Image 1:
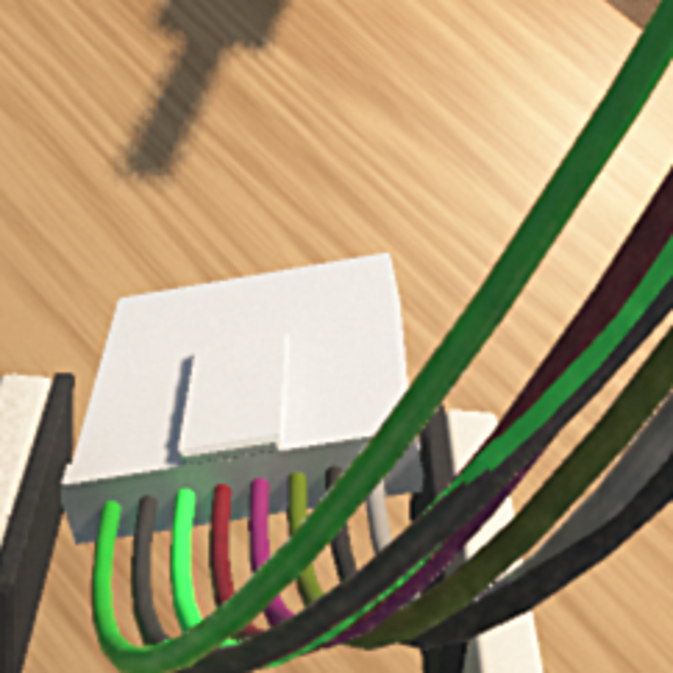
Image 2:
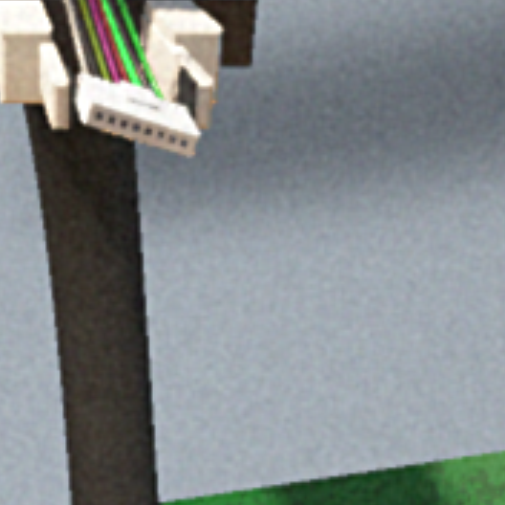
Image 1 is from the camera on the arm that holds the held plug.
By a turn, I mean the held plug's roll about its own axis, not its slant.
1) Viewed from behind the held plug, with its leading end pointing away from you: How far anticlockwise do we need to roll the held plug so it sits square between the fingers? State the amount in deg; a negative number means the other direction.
-17

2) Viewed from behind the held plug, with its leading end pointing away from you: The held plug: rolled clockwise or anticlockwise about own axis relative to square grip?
anticlockwise

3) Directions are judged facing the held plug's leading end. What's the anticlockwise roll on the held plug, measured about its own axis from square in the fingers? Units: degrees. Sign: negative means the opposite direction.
-17

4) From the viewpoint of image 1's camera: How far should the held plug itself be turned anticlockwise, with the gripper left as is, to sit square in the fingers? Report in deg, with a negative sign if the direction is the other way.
-17
